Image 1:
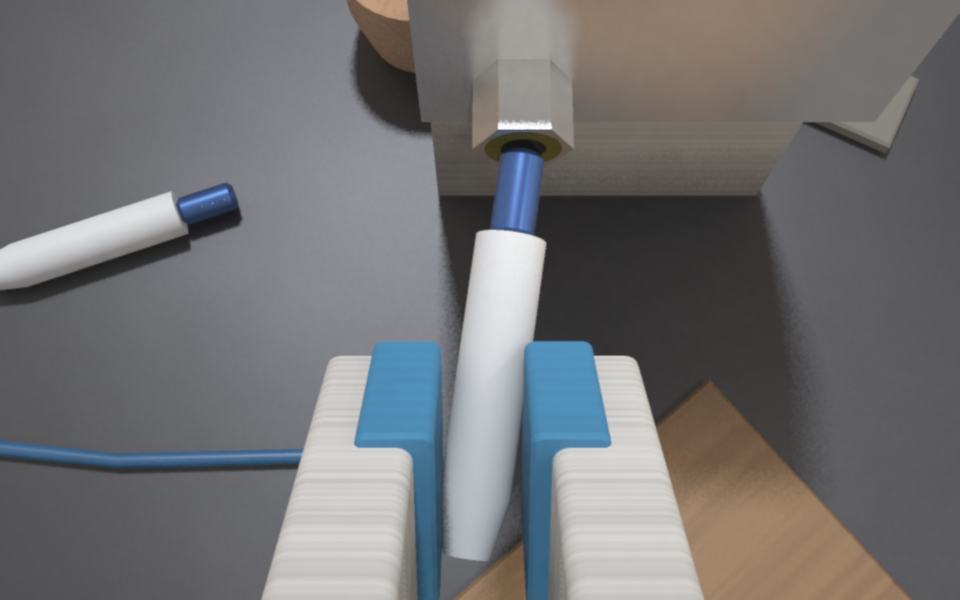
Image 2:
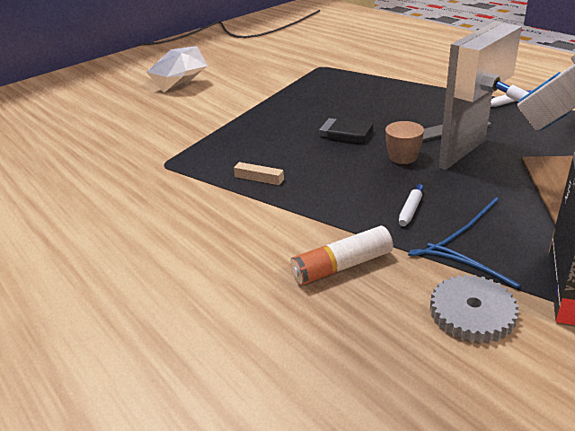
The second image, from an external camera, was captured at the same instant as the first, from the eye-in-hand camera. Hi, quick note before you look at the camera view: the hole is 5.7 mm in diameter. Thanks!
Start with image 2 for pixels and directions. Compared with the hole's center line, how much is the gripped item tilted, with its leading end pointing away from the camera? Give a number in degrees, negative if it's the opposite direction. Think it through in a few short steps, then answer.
If it were straight, the gripped item would be seen about 67° from end-on
It's seen about 64° from end-on
Its rear end leans 67 - 64 = 3° towards the camera, so its leading end points away from the camera
Answer: 3
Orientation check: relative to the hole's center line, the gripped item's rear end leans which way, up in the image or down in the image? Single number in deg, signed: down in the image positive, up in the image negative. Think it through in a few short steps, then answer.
Leading end at (497, 84)
20 mm back along its center line: (521, 96)
If it were straight, that would be at (524, 90)
The difference has a component of 5.9 px down in the image
At about 1.52 px/mm, that's 5.9 / 1.52 = 3.9 mm
Its rear end leans asin(3.9 / 20) = 11° that way, so its leading end points up in the image
Answer: 11
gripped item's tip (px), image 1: (523, 152)
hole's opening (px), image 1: (523, 148)
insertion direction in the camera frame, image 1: [0.00, -0.96, 0.29]
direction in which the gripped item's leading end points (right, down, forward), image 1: [0.14, -0.98, 0.14]
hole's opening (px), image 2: (496, 84)
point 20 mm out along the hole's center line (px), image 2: (523, 90)
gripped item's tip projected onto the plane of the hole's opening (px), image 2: (496, 84)
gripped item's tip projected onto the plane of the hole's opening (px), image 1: (523, 148)
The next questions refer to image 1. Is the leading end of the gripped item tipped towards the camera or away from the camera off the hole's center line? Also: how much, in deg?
8° towards
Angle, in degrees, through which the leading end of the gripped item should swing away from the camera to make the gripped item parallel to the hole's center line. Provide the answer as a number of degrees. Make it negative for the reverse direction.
8
